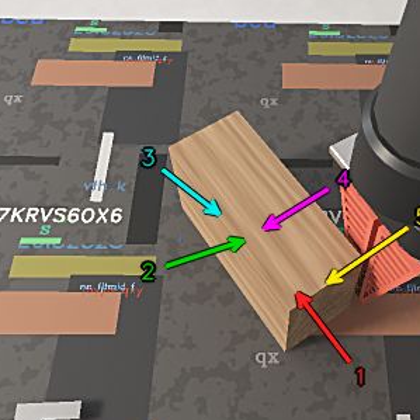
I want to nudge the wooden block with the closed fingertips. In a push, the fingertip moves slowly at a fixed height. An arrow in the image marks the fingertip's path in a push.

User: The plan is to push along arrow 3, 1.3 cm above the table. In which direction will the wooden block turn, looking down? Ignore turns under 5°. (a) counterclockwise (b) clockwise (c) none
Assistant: c
